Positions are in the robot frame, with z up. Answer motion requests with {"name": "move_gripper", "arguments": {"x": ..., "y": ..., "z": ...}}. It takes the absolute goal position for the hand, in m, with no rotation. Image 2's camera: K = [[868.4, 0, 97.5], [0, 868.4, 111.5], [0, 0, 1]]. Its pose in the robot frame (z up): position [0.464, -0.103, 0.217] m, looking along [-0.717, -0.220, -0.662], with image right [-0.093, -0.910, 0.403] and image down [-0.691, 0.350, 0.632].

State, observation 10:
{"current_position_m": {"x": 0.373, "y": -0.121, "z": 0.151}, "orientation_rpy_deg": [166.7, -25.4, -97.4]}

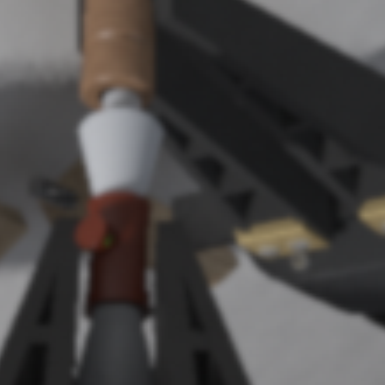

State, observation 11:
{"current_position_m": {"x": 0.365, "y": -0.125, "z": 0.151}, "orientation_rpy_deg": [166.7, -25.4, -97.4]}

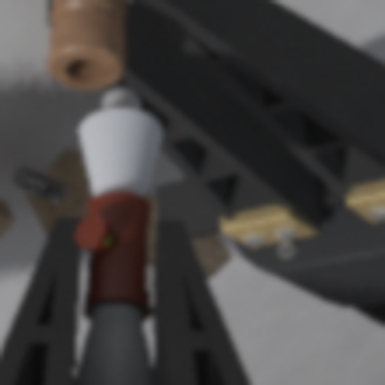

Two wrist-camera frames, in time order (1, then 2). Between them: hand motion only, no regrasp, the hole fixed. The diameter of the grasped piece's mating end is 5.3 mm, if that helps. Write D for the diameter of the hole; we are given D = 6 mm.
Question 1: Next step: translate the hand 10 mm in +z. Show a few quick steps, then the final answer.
Now at {"x": 0.365, "y": -0.125, "z": 0.151}
Move by {"x": 0.000, "y": 0.000, "z": 0.010}
x: 0.365 + 0.000 = 0.365
y: -0.125 + 0.000 = -0.125
z: 0.151 + 0.010 = 0.161
=> {"name": "move_gripper", "arguments": {"x": 0.365, "y": -0.125, "z": 0.161}}
